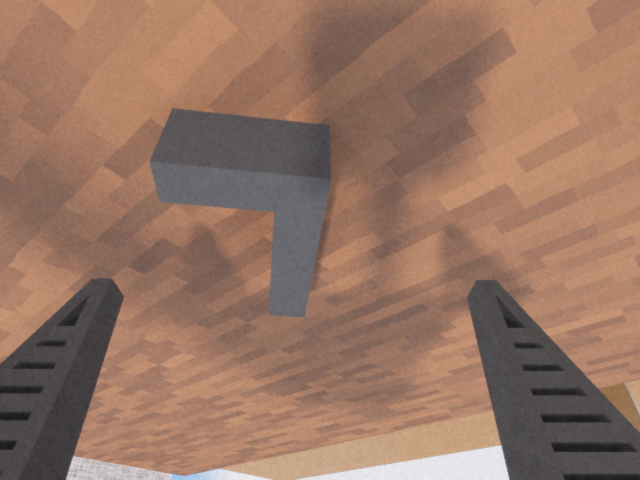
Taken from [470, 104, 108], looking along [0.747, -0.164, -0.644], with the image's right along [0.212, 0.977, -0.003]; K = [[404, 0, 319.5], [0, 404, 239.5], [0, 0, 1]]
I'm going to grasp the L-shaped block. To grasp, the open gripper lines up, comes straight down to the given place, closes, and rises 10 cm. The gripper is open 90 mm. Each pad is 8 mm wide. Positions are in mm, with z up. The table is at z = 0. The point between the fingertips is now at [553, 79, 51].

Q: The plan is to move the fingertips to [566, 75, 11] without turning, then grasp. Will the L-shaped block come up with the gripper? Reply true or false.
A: true

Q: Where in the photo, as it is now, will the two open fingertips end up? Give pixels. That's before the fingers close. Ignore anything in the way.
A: [168, 211] and [430, 212]

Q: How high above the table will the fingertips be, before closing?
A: 11 mm

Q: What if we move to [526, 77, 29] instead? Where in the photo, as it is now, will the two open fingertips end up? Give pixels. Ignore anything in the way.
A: [74, 148] and [451, 150]

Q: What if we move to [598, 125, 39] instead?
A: [329, 314] and [596, 316]

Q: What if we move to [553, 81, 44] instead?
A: [132, 265] and [472, 266]

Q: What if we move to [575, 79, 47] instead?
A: [165, 315] and [463, 316]

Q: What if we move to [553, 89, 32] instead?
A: [173, 227] and [493, 228]

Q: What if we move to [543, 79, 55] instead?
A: [85, 277] and [478, 278]
